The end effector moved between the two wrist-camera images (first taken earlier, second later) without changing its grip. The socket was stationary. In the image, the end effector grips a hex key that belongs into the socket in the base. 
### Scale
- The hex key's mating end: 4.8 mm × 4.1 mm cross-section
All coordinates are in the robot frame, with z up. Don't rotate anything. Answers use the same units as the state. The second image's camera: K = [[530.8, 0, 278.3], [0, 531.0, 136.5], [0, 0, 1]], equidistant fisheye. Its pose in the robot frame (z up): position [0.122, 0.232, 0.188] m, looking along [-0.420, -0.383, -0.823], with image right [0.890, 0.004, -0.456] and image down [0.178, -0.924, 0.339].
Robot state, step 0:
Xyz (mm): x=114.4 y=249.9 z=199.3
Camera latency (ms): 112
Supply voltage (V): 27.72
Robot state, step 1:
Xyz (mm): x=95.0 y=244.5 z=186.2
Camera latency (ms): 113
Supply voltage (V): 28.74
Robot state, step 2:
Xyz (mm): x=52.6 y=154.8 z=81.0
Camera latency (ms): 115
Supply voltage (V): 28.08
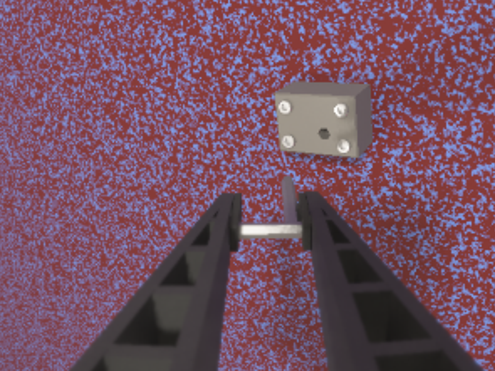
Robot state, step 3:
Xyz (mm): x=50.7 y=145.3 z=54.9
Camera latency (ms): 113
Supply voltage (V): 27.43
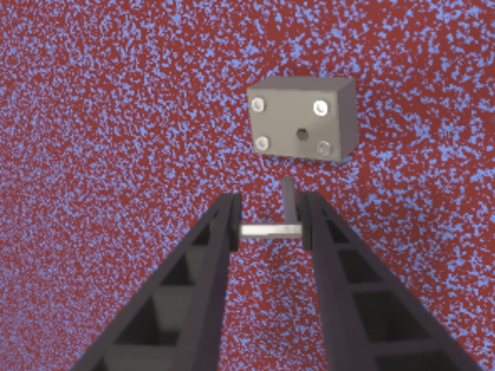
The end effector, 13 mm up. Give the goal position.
x=50.7 y=145.3 z=67.9
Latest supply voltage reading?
27.43 V
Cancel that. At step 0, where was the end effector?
x=114.4 y=249.9 z=199.3
